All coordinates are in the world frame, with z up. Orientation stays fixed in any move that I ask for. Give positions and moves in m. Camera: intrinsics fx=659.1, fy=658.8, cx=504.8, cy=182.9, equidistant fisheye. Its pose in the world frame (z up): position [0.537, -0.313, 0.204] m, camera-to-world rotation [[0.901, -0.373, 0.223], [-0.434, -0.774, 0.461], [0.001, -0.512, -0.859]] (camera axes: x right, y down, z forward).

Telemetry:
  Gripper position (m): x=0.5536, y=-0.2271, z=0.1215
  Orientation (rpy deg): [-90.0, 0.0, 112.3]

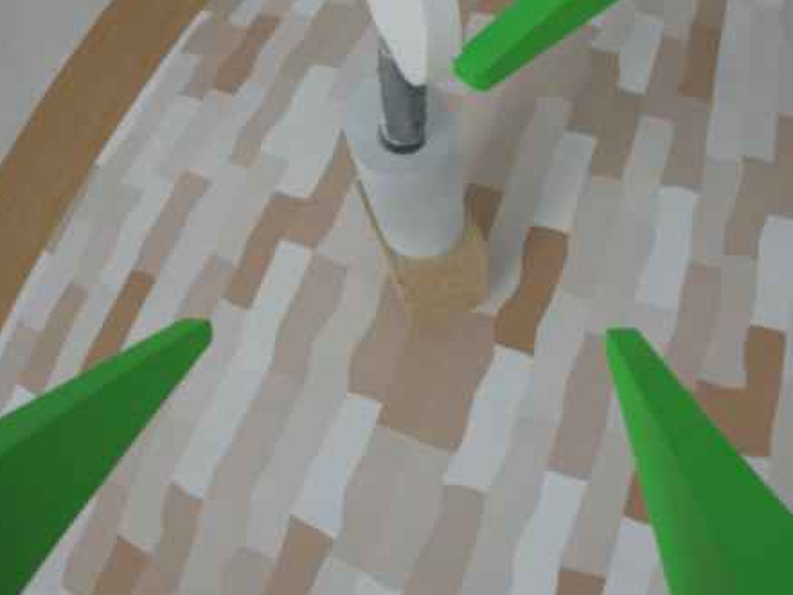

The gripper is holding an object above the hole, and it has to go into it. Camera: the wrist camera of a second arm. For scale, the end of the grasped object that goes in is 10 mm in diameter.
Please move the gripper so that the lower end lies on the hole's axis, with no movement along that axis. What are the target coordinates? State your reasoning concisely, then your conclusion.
Now at x=0.5536, y=-0.2271, z=0.1215
Move by x=0.0002, y=0.0016, z=0.0000
x: 0.5536 + 0.0002 = 0.5538
y: -0.2271 + 0.0016 = -0.2255
z: 0.1215 + 0.0000 = 0.1215
Answer: x=0.5538, y=-0.2255, z=0.1215
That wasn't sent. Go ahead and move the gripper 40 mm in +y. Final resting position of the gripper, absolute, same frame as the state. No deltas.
x=0.5536, y=-0.1871, z=0.1215
